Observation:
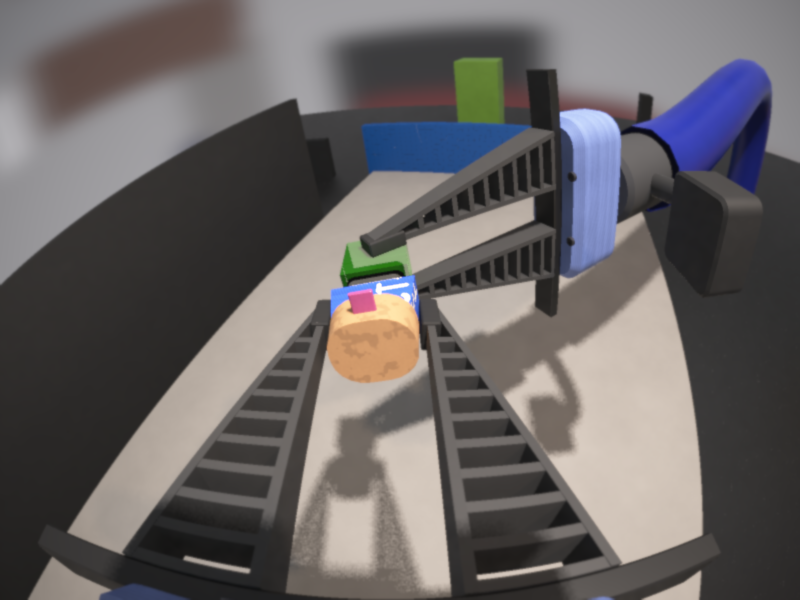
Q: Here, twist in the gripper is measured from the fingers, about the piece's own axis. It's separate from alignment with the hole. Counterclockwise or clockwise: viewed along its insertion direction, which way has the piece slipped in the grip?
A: It has slipped counterclockwise in the grip.
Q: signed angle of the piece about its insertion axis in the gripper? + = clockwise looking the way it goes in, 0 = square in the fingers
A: -11°
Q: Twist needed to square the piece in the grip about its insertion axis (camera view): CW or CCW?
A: CW
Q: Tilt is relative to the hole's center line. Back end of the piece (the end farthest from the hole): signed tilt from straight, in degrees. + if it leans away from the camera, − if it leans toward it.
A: -4°
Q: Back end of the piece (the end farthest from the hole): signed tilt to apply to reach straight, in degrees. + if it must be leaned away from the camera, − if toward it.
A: 4°
